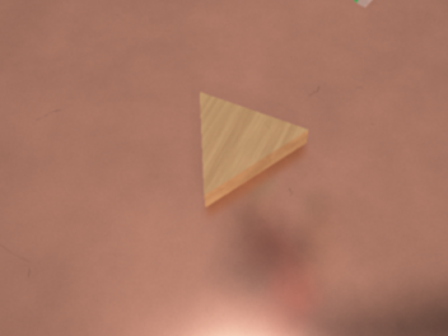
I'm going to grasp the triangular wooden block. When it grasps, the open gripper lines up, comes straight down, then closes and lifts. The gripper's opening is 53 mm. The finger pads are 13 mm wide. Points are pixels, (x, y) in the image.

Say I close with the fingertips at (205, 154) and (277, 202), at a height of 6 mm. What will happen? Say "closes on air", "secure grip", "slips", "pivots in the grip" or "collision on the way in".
collision on the way in
